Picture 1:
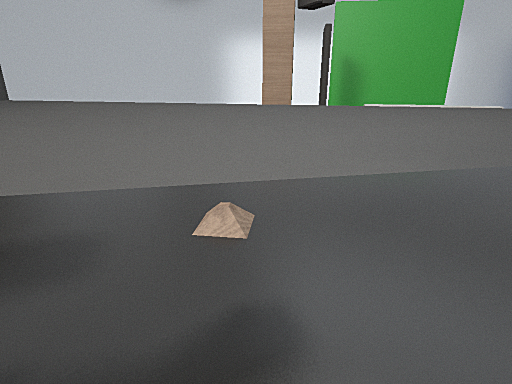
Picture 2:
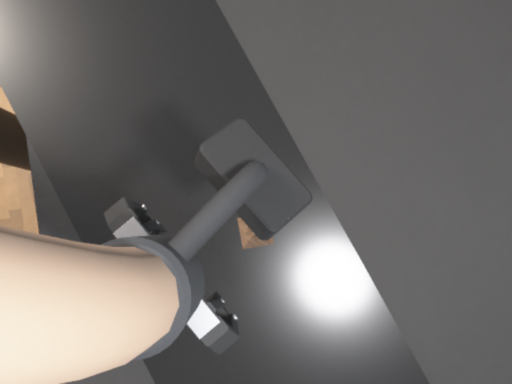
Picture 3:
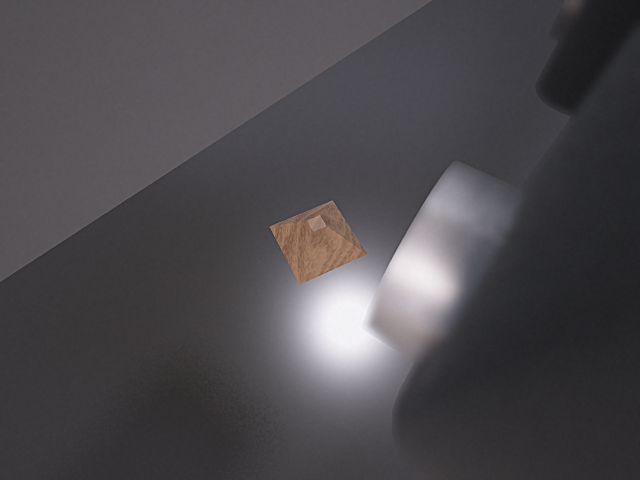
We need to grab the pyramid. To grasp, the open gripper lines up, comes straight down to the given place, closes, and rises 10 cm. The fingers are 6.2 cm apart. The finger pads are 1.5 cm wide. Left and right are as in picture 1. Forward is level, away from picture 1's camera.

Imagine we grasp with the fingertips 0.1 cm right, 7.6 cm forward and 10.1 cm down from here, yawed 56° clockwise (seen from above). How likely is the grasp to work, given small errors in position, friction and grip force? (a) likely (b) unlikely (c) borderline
b
